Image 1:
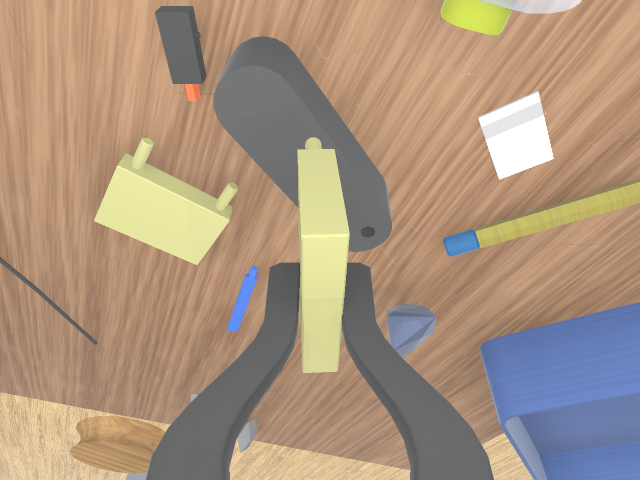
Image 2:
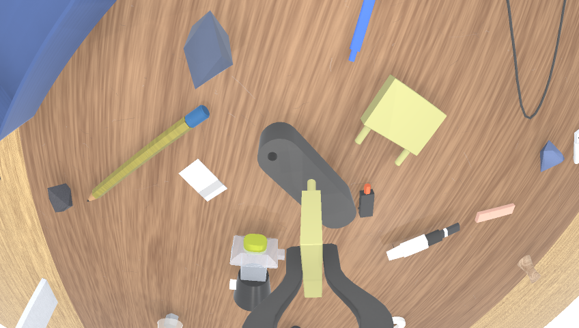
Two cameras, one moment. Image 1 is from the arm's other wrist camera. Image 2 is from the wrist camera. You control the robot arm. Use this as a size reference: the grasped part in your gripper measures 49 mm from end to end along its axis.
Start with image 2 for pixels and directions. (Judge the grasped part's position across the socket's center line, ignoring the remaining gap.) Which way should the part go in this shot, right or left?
It should go left.
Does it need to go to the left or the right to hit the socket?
left
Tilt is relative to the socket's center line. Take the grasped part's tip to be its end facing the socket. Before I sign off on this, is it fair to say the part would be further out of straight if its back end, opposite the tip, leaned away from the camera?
Yes
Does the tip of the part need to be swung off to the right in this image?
No.
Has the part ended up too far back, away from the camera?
Yes
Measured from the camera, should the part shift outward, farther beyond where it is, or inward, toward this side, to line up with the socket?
Inward
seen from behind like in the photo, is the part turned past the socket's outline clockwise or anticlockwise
clockwise
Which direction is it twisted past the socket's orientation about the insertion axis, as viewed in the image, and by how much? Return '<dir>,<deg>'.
clockwise,36
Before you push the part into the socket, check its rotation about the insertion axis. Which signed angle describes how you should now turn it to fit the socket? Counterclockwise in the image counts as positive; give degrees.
+36°
